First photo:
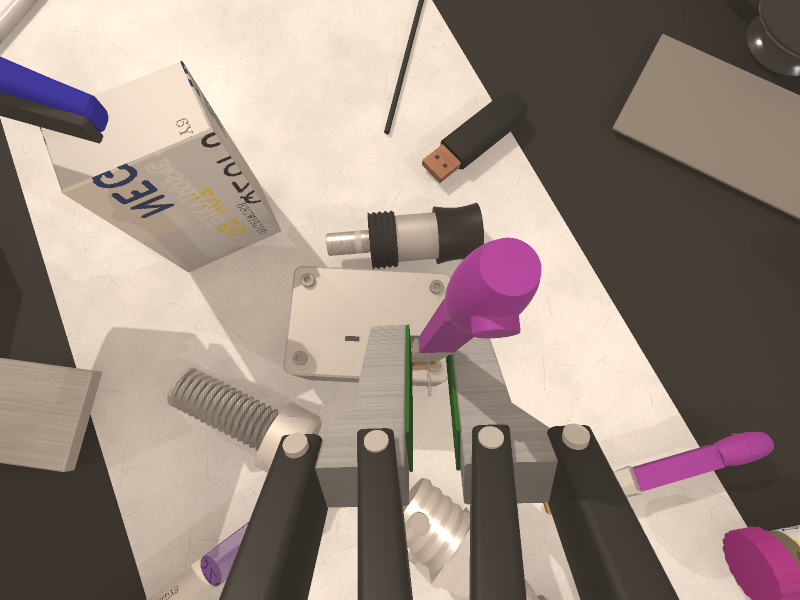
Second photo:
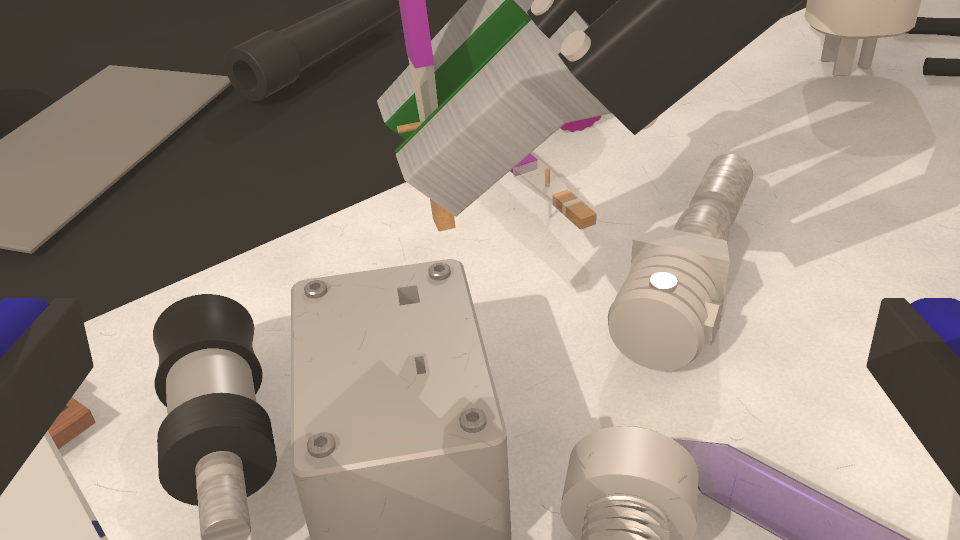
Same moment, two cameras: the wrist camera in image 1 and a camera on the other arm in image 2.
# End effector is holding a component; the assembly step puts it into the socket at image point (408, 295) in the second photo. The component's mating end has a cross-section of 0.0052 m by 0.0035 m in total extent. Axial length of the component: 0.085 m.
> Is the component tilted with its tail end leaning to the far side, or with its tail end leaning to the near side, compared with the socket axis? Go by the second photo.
Far side
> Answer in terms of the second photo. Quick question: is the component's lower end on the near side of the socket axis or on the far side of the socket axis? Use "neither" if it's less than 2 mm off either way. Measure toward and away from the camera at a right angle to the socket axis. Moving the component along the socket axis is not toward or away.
neither
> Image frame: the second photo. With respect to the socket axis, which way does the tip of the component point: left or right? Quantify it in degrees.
3 deg right
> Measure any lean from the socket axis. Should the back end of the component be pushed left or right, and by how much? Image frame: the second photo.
Right, 3°
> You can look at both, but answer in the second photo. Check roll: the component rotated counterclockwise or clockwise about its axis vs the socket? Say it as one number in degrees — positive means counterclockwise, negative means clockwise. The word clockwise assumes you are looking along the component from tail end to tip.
5
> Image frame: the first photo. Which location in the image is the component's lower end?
(417, 364)
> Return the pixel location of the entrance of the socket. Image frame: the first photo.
(417, 341)
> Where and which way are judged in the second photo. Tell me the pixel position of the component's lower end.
(444, 223)
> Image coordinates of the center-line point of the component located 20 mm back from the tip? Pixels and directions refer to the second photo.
(430, 132)
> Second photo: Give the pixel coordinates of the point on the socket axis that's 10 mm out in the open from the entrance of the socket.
(403, 257)
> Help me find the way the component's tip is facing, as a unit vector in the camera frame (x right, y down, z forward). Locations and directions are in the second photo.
[0.10, 0.83, 0.55]
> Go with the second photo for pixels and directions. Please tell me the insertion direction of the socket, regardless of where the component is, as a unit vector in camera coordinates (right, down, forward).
[0.05, 0.79, 0.61]
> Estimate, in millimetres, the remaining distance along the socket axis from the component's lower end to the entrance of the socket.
16.7 mm
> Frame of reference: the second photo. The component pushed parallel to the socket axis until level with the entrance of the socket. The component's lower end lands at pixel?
(450, 289)
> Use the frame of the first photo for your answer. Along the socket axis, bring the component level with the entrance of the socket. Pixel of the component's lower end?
(415, 368)
